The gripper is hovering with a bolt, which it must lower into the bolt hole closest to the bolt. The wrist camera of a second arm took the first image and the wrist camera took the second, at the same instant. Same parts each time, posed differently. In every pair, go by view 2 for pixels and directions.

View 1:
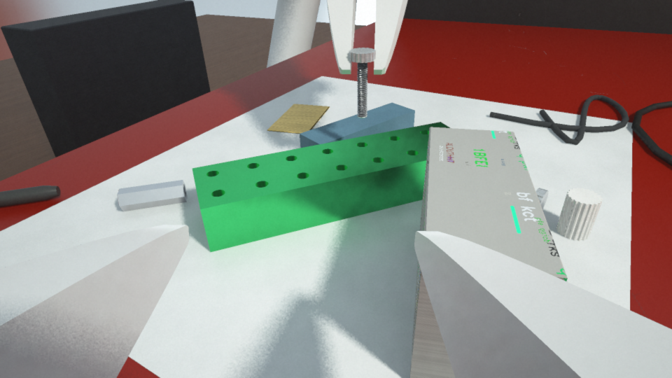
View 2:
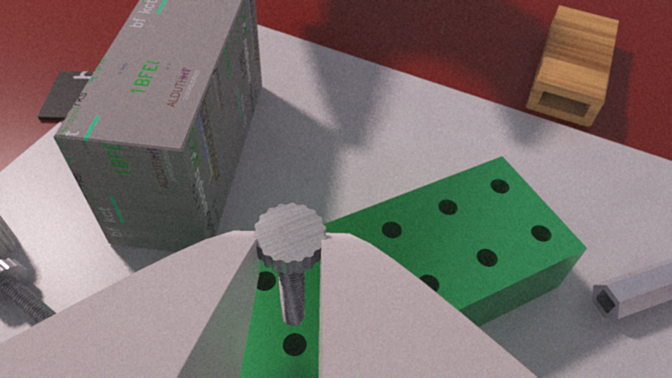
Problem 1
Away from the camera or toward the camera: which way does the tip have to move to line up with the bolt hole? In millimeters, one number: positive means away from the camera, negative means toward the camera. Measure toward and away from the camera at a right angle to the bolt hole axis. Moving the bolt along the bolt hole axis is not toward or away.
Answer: 0.0
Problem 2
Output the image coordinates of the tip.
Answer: (293,315)
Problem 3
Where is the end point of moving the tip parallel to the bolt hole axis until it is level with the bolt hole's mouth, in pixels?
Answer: (294,344)

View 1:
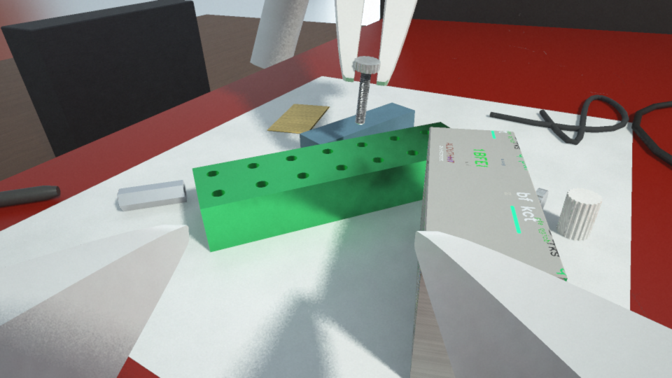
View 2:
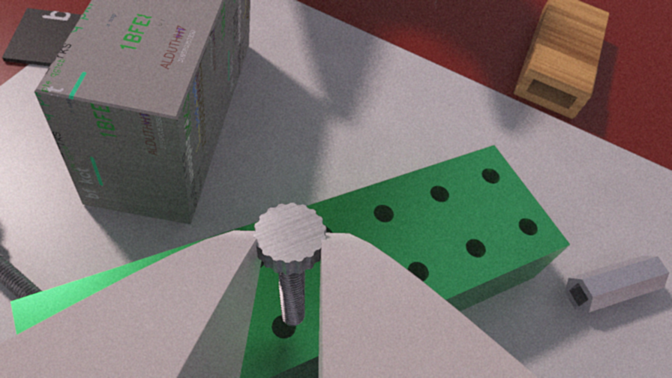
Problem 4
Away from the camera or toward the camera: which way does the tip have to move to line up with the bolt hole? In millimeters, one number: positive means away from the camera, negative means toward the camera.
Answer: 1.6
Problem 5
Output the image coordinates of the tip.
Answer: (293,315)
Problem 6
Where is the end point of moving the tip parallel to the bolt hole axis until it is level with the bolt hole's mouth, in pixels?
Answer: (288,333)
